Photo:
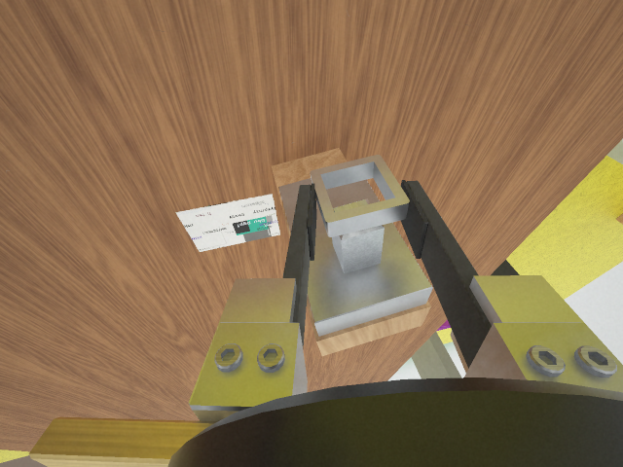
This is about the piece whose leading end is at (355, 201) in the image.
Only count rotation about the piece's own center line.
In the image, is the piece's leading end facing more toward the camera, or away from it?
Away
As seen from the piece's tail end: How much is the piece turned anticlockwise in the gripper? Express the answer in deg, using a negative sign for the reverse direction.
13
